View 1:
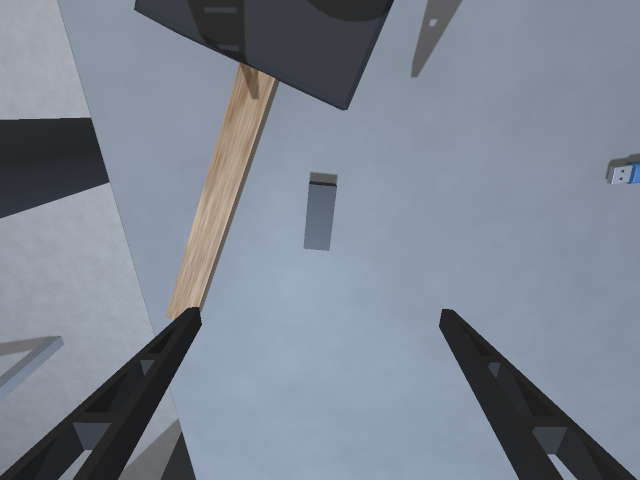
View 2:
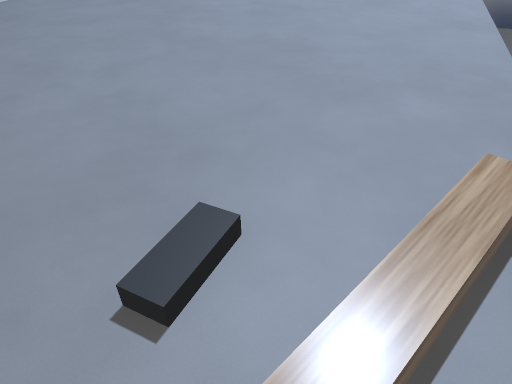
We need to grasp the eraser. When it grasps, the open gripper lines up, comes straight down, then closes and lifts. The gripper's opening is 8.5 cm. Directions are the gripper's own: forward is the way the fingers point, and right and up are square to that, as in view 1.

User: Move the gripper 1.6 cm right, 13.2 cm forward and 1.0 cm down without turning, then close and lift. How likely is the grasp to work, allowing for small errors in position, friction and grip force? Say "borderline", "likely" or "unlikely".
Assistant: likely

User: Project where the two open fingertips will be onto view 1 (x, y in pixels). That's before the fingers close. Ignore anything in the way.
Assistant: (285, 221) and (398, 222)
